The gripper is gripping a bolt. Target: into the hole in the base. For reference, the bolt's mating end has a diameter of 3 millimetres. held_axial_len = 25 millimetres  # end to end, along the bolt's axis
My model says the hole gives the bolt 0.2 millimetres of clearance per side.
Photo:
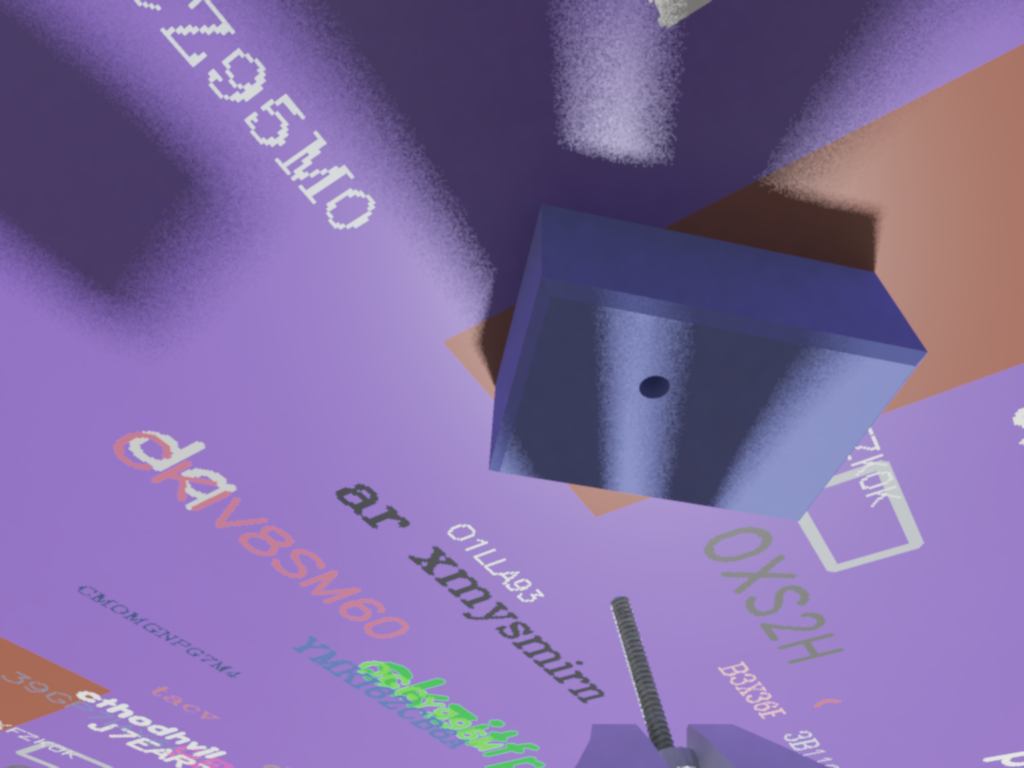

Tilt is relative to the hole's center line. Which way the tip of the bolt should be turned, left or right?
It should be turned to the right.
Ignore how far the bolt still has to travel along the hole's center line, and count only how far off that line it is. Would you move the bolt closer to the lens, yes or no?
Yes
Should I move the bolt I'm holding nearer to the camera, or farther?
I should move it nearer.
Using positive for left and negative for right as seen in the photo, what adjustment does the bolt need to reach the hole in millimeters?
-7.8 mm
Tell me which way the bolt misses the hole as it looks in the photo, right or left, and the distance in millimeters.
Left, 7.8 millimeters
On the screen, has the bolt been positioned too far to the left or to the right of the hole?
It has been positioned too far to the left.
